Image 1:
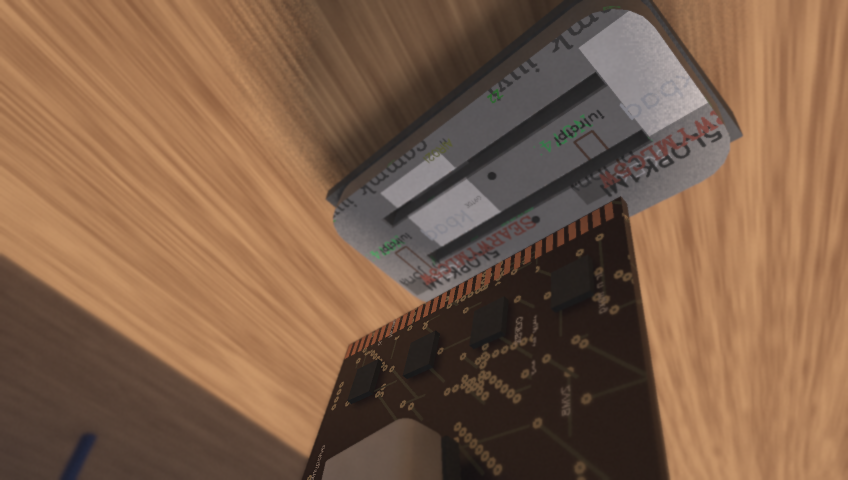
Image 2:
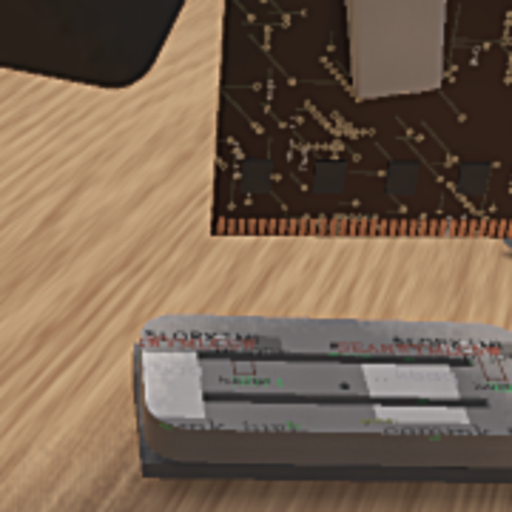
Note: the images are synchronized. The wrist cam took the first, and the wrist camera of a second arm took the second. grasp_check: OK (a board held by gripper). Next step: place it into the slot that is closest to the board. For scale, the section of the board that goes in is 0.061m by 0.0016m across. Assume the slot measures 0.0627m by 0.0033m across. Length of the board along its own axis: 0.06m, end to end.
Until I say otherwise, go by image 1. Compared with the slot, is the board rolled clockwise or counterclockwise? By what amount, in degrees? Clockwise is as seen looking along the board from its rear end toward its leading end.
0°
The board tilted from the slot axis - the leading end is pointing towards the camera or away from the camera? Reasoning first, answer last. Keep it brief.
Leading end at [463, 285]
20 mm back along its center line: [445, 384]
If it were straight, that would be at [444, 387]
The difference has a component of 2.9 px towards the camera
At about 3.71 px/mm, that's 2.9 / 3.71 = 0.8 mm
Its rear end leans asin(0.8 / 20) = 2° that way, so its leading end points away from the camera
=> away
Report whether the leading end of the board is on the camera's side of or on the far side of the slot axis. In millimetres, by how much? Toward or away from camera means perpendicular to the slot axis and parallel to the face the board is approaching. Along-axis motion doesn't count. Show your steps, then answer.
Image 1: leading end at [463, 285], slot at [478, 161]
Image 2: leading end at [363, 235], slot at [348, 399]
Let g be the gap along the axis, d the offset away from image 1's camera, and s the offset to the right in image 1
s ≈ 1.7 mm
In image 1 it looks 21.1 mm out along the axis: 0.58 g + 0.81 d - 0.01 s = 21.1
In image 2 it looks 32.3 mm out along the axis: 0.83 g + 0.46 d + 0.32 s = 32.3
Solving: g = 39.5 mm, d = -2.2 mm
=> camera's side, 2.2 mm
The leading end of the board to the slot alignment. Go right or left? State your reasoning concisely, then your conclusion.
Leading end at [463, 285], slot at [478, 161]
Gap along the axis ≈ 39.5 mm
Pushed straight in, it lands at [487, 154]
Its miss has a component of 7.5 px right
Scale that way ≈ 4.48 px/mm
Offset = 7.5 / 4.48 = 1.7 mm
=> left
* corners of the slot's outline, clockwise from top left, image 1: [382, 219], [595, 72], [605, 84], [391, 227]
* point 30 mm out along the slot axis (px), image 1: [459, 254]
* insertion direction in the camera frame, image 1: [0.19, -0.68, 0.71]
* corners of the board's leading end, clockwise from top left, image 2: [214, 232], [507, 234], [509, 238], [215, 236]
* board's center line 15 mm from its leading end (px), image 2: [373, 165]
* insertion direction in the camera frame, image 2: [-0.09, 0.76, 0.65]
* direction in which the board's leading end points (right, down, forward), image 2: [-0.06, 0.74, 0.67]
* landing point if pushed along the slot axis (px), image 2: [335, 400]
